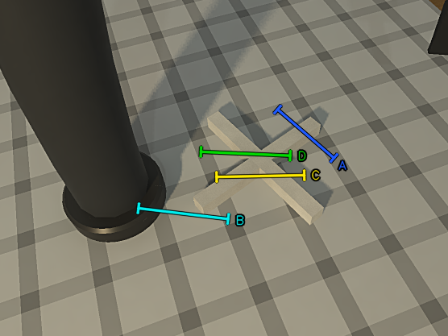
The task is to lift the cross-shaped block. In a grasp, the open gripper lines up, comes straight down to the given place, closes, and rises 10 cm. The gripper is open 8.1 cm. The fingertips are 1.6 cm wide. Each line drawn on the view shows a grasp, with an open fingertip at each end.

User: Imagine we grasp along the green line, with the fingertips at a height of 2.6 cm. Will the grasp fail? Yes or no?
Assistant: Yes
